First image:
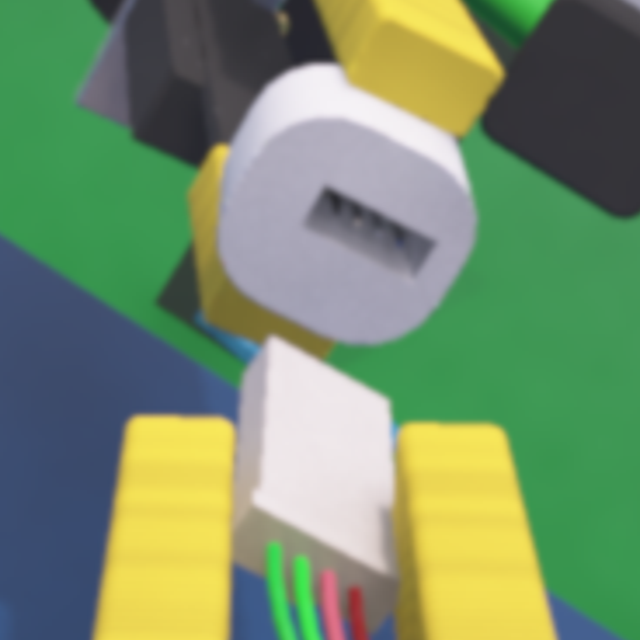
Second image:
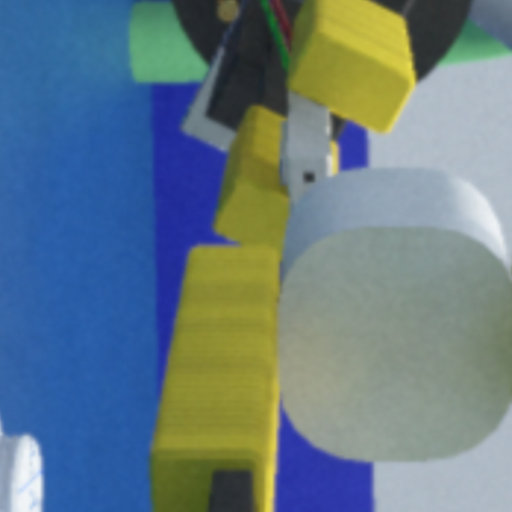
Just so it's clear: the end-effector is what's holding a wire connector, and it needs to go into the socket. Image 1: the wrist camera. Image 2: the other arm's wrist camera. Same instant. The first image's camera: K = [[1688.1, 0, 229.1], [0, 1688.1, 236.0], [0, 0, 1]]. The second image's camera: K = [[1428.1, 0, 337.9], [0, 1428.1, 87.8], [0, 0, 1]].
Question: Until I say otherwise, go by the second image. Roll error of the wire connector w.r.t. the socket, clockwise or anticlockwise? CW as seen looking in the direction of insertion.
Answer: Clockwise
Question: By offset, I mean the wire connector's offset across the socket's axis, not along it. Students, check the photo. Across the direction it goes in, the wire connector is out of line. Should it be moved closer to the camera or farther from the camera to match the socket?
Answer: Closer
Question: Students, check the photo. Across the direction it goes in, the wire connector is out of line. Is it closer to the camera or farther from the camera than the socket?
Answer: Farther
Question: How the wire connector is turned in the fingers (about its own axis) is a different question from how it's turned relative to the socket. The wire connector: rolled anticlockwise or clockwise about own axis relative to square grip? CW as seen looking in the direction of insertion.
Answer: Clockwise
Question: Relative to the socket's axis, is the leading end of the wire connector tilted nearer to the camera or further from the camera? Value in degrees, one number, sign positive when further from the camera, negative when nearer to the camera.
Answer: -1
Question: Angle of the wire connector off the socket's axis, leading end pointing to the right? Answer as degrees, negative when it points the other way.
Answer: 1
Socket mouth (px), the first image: (369,234)
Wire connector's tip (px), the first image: (315,386)
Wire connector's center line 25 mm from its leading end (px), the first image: (314,535)
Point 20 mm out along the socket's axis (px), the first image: (380,320)
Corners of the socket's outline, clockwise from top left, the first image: (325,184), (438,242), (411,283), (299,226)
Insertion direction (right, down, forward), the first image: [0.02, -0.40, 0.92]
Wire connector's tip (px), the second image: (311,207)
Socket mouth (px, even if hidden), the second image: (401,258)
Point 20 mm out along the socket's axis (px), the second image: (394,191)
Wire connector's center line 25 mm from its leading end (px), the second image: (311,142)
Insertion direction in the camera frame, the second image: [0.00, 0.29, -0.96]
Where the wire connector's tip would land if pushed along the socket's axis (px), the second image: (308,269)
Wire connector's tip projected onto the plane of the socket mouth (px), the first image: (311,305)
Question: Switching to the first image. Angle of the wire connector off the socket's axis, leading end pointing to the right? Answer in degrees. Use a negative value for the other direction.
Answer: 2
